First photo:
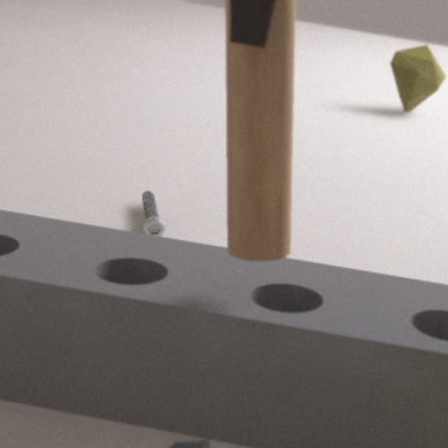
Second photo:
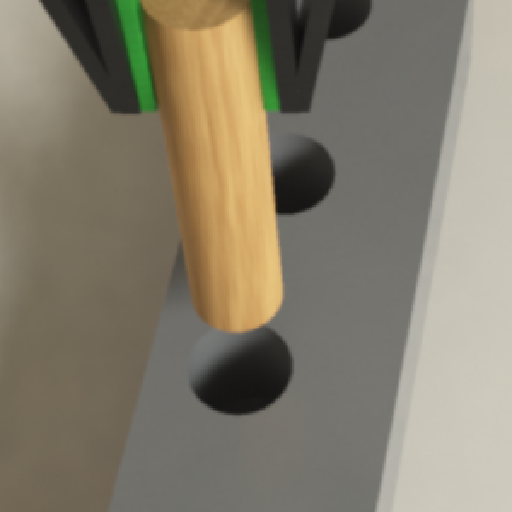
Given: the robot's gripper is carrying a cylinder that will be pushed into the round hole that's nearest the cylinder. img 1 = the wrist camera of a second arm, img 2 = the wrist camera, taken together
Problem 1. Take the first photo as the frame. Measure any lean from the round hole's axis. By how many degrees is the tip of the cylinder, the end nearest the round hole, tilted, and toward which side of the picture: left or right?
4° to the right
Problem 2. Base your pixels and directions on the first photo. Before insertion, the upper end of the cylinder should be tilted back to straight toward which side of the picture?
Right
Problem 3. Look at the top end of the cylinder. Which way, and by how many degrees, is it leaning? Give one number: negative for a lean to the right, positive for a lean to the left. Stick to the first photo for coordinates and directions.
+4°
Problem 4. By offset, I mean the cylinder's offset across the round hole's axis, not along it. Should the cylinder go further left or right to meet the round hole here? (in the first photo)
right
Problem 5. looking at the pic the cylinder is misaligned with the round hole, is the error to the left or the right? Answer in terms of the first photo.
to the left
